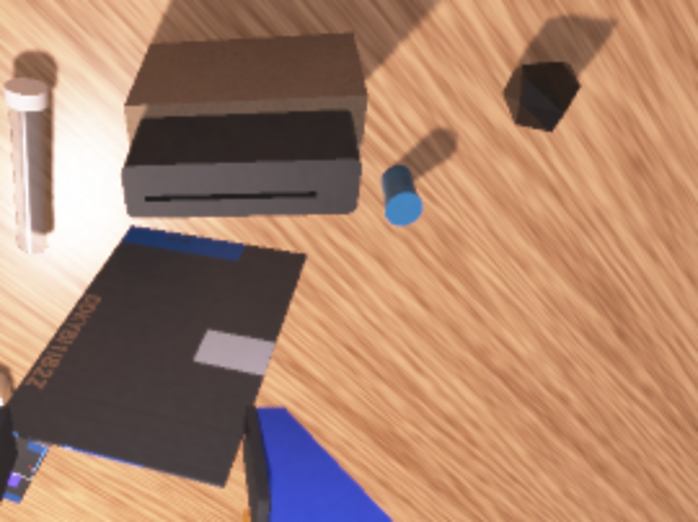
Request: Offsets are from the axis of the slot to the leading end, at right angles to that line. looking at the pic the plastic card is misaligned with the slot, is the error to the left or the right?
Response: to the left
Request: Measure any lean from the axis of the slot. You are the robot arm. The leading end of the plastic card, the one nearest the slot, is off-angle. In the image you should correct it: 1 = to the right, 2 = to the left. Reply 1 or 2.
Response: 2
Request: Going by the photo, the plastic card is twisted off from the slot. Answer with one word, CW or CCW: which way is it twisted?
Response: CW
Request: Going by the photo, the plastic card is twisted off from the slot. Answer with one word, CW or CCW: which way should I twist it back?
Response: CCW
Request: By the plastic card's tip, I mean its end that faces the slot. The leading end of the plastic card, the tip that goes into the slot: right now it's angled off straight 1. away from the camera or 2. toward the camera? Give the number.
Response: 2
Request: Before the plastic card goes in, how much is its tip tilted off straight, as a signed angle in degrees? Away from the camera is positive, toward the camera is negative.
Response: -3°
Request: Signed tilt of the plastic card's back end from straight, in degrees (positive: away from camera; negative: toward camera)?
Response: +3°
